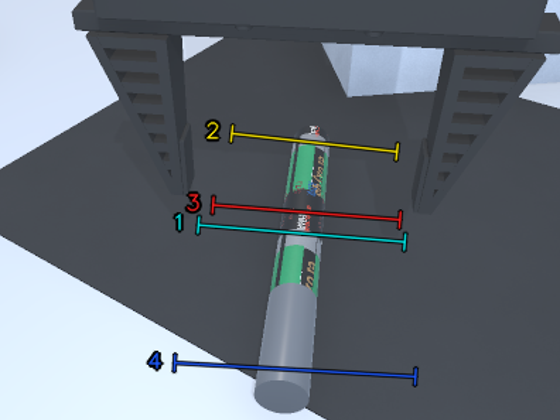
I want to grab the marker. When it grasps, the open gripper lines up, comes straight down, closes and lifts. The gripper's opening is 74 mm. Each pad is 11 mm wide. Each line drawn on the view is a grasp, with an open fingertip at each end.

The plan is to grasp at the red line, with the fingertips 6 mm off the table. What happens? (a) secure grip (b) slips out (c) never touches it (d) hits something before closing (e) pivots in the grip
a
